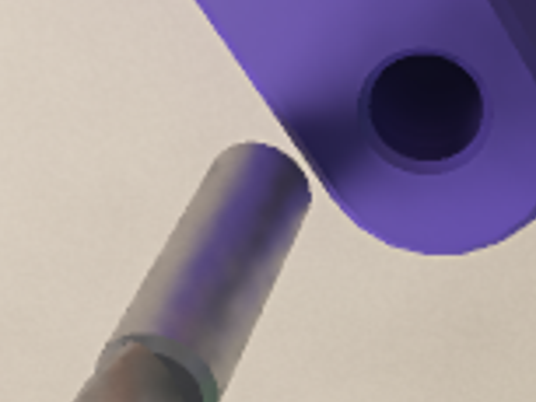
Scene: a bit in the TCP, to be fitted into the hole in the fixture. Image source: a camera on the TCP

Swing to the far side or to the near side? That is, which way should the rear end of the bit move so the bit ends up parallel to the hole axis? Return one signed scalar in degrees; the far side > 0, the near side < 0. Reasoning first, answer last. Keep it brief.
If it were straight, the bit would be seen about 28° from end-on
It's seen about 31° from end-on
Its rear end leans 31 - 28 = 3° to the far side, so its leading end points to the near side
So: -3
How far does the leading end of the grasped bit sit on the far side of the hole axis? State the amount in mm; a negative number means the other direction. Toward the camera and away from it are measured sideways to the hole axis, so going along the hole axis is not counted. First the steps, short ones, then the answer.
Leading end at (262, 185), hole at (425, 112)
Gap along the axis ≈ 3.0 mm
Pushed straight in, it lands at (266, 172)
Its miss has a component of 98.4 px to the far side
Scale that way ≈ 9.31 px/mm
Offset = 98.4 / 9.31 = 10.6 mm
So: +10.6
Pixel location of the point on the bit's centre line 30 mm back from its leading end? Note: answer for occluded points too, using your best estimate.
(174, 351)
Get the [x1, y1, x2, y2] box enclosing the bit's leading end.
[221, 147, 303, 222]
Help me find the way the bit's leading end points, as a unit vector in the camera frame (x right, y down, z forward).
[0.10, -0.60, 0.79]
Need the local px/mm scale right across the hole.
10.4
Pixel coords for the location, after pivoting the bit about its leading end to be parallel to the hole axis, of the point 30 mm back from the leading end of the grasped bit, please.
(210, 344)
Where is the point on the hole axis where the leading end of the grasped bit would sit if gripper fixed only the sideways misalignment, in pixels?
(423, 125)
